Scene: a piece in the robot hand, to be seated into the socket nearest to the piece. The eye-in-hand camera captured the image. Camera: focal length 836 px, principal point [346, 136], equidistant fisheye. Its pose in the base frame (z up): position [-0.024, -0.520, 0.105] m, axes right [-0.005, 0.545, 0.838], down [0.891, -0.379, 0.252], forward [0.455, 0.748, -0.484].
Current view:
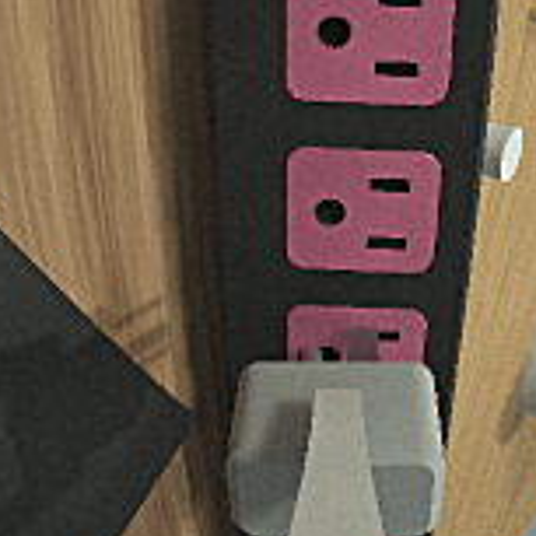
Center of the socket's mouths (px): [354, 358]
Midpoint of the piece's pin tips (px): [337, 353]
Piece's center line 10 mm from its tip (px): [337, 383]
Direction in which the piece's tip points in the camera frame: [0.00, -0.39, 0.92]
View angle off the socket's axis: 40 deg
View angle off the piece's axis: 38 deg
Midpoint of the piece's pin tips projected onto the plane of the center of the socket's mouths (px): [337, 350]

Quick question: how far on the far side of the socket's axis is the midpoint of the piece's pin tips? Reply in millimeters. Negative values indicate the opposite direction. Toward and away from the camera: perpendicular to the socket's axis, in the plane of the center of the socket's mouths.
-2

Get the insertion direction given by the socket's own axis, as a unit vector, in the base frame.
[0.04, 0.86, -0.51]

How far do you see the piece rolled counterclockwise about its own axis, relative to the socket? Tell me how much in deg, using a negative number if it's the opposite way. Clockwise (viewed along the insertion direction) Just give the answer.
2

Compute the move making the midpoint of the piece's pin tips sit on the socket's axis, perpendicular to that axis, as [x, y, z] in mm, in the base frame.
[2.0, 1.8, 3.2]

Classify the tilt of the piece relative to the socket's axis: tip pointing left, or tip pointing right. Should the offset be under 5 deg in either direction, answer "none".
none

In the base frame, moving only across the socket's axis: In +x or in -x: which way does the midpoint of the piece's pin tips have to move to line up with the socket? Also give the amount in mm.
+x, 2 mm
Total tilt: 3 deg
